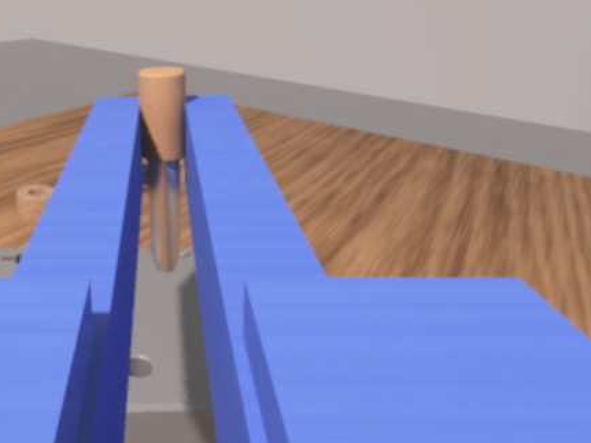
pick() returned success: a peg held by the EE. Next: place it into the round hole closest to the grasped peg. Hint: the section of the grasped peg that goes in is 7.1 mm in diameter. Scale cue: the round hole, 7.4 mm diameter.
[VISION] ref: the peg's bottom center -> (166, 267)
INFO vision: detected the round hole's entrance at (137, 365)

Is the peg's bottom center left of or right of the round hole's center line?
Right
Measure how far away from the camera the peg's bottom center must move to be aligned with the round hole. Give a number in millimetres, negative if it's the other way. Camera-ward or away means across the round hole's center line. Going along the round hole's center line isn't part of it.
4
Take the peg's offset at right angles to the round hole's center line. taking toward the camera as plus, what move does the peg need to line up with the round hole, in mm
-4 mm
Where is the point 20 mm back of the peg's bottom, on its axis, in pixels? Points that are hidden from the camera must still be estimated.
(164, 185)
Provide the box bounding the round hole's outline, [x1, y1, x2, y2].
[123, 356, 152, 376]
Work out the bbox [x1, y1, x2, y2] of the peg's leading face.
[156, 262, 175, 272]
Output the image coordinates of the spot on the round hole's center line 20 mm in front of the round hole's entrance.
(142, 294)
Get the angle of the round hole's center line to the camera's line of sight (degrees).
52
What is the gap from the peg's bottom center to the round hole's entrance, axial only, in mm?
30
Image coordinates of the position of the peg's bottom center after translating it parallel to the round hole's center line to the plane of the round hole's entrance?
(157, 378)
